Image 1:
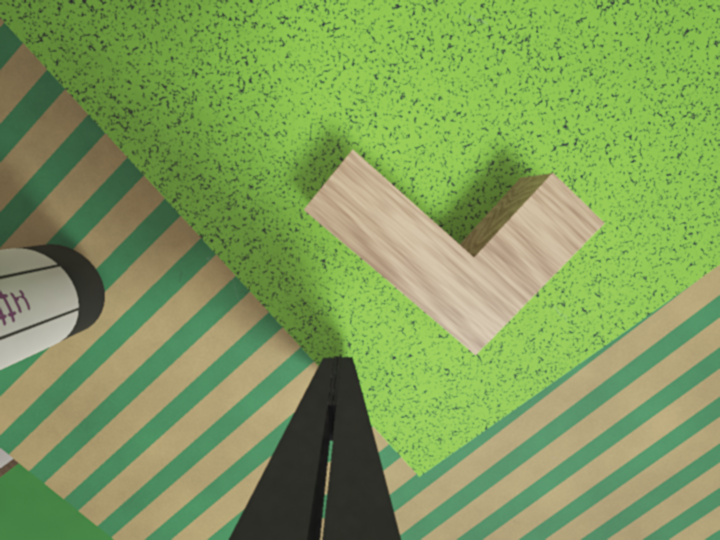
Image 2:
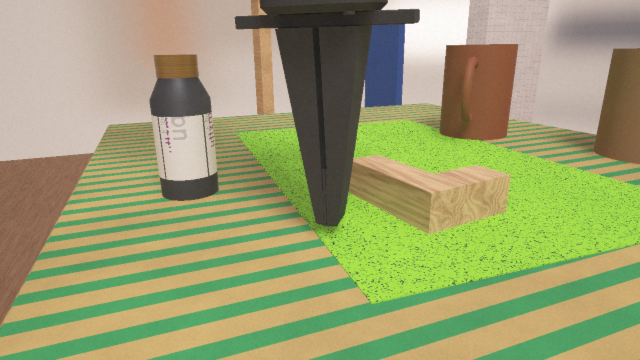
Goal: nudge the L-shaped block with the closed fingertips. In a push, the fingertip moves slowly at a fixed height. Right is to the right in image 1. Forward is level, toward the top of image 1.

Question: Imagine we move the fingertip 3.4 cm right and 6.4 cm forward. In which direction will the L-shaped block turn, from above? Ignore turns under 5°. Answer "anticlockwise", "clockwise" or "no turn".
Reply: clockwise
